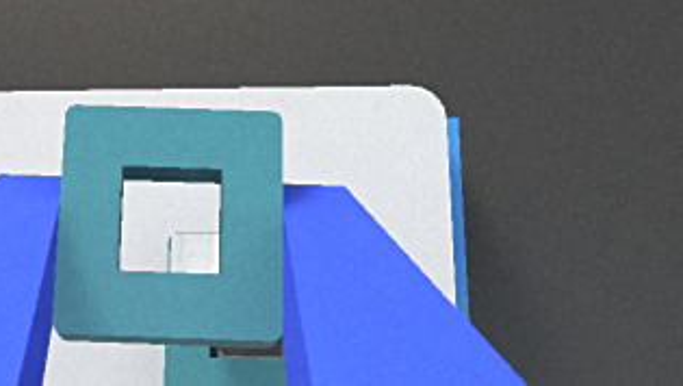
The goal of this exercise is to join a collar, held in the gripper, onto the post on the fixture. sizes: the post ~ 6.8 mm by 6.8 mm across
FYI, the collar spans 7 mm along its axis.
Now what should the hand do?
Tilt the collar's upper end 10° left, pivoting on its bottom. Shift the collar 1 mm right and 1 mm down in the image. Then guide it straight on.
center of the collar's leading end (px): (170, 231)
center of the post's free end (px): (204, 270)
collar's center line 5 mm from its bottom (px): (170, 222)
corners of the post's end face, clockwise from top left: (171, 234), (240, 234), (239, 307), (168, 306)
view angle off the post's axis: 13°
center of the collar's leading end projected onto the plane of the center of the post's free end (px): (193, 258)
